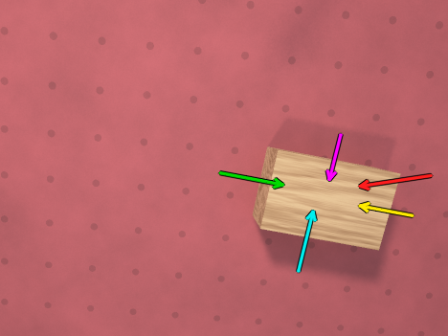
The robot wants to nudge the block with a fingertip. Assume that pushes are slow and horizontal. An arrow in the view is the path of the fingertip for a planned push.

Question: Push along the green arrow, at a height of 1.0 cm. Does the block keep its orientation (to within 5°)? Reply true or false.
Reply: true
